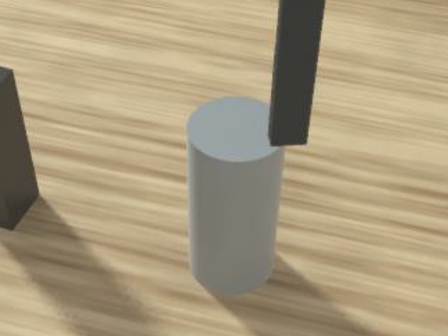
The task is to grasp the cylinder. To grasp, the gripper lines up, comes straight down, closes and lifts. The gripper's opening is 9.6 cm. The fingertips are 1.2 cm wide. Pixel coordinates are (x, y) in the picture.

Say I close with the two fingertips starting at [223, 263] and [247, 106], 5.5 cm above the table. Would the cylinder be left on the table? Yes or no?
No
